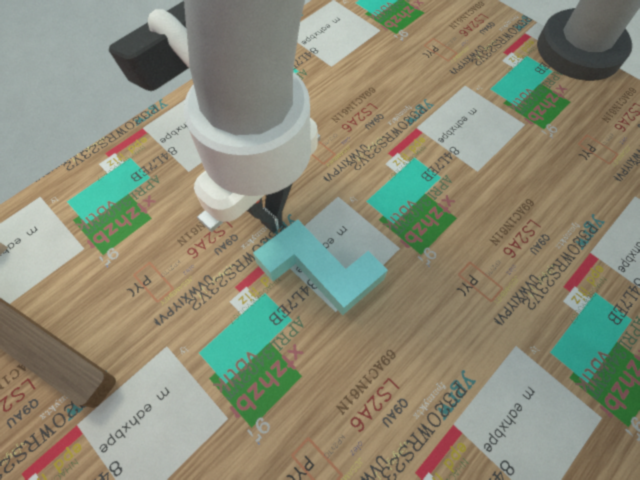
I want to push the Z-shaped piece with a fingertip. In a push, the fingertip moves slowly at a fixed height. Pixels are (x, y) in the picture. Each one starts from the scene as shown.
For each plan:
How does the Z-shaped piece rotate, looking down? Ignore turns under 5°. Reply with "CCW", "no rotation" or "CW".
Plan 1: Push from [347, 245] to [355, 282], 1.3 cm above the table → CW
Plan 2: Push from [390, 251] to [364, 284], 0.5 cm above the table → CW
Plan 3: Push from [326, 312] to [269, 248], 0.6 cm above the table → CW
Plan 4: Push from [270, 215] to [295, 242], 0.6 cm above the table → no rotation
